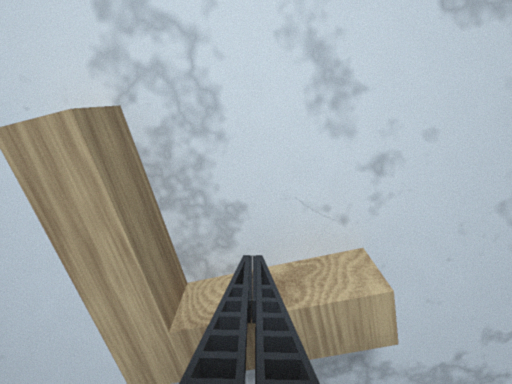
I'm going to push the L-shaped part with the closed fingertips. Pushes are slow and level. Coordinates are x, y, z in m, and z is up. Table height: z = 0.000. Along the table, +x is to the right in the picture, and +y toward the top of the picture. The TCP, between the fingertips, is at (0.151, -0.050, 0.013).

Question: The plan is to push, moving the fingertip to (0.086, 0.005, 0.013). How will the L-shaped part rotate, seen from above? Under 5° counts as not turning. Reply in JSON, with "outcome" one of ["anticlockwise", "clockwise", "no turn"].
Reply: {"outcome": "anticlockwise"}
